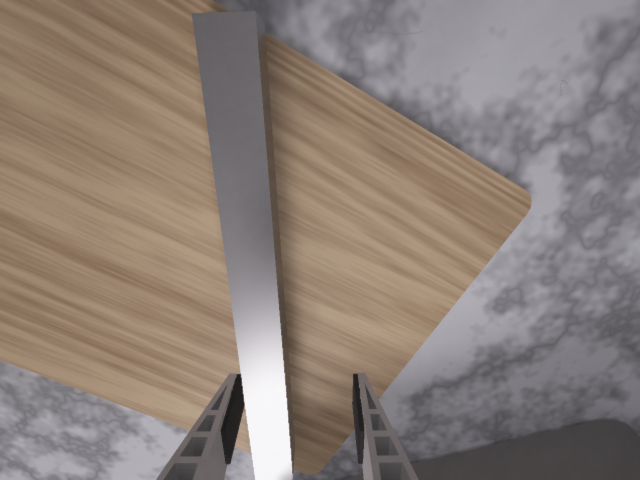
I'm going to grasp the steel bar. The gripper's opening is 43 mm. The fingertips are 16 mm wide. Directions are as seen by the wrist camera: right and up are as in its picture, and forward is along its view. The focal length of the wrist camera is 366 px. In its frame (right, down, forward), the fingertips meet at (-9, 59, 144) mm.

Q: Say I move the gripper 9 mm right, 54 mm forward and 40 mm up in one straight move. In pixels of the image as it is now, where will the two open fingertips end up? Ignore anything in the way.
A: (281, 273) and (360, 273)

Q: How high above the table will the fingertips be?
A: -3 mm

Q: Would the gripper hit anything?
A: Yes
